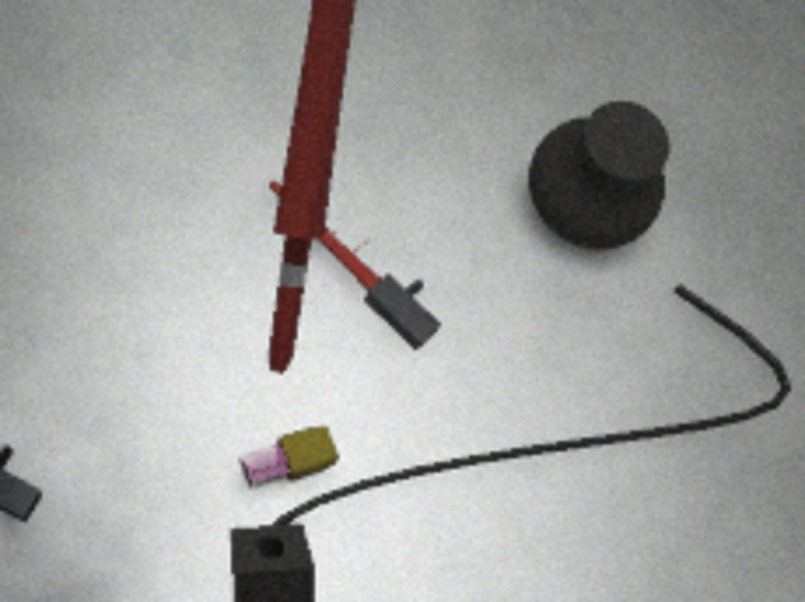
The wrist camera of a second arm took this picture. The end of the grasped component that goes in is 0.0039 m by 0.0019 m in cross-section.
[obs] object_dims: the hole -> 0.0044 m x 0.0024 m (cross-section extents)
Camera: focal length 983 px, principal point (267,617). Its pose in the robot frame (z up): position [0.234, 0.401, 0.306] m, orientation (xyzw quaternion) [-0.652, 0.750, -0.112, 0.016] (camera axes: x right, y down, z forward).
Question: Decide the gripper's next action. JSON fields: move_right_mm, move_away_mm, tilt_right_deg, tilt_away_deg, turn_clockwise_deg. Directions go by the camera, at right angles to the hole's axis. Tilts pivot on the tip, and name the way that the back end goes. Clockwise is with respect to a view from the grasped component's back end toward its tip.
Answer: {"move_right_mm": -1.2, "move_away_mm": -1.2, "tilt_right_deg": -10, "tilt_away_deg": -6, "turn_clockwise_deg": -19}
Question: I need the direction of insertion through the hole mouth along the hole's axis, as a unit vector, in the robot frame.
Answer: [-0.75, 0.00, -0.67]
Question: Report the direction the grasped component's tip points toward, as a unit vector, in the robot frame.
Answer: [-0.77, 0.19, -0.61]
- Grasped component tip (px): (278,370)
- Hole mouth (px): (270,547)
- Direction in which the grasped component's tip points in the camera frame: [-0.15, 0.89, 0.43]
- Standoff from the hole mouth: 17 mm
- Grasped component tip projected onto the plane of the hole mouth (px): (282,540)
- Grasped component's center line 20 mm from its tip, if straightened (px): (272,116)
